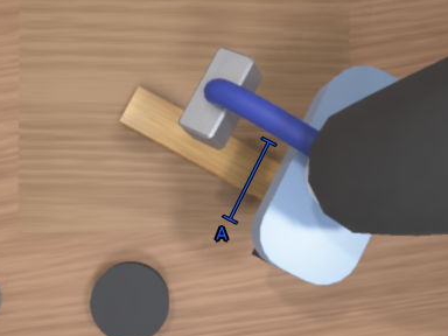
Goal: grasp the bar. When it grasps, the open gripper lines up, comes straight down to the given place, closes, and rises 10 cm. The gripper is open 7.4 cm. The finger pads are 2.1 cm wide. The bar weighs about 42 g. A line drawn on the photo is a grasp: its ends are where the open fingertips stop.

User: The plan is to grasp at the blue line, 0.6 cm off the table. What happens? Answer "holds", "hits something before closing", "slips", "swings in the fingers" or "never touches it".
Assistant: holds
